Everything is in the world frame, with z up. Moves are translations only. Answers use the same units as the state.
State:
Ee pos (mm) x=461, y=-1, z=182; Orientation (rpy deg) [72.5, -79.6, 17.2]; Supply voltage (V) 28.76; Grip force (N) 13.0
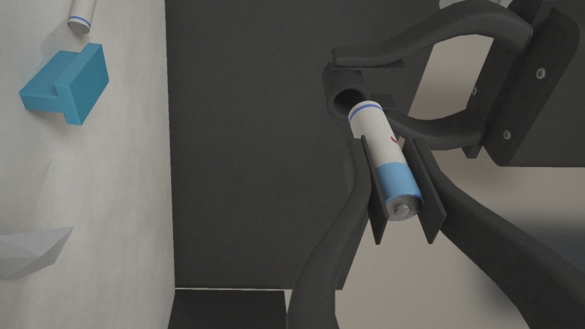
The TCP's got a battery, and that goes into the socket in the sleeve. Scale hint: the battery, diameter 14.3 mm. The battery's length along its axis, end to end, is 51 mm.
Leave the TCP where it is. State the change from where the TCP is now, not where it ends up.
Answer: x=0, y=0, z=0
